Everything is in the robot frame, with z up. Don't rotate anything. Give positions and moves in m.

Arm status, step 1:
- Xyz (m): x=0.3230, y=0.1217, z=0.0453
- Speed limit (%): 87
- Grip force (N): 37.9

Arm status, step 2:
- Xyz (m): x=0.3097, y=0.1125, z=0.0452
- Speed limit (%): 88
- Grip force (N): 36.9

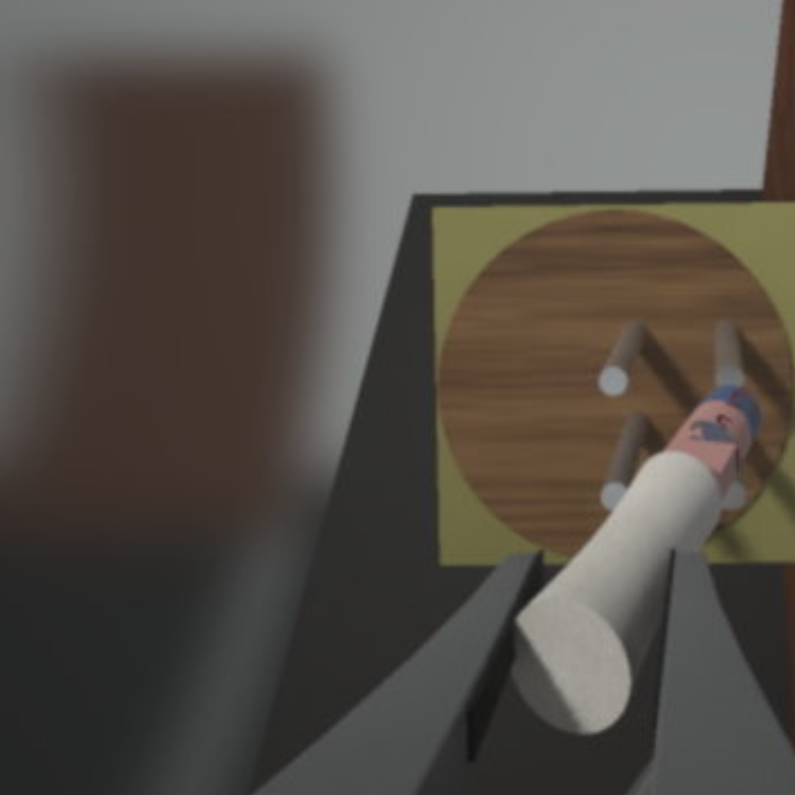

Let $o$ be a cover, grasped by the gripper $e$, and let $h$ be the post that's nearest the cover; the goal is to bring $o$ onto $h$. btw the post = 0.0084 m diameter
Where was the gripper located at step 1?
x=0.3230, y=0.1217, z=0.0453

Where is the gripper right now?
x=0.3097, y=0.1125, z=0.0452

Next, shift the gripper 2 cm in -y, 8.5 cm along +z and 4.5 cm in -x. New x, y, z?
x=0.2647, y=0.0925, z=0.1302
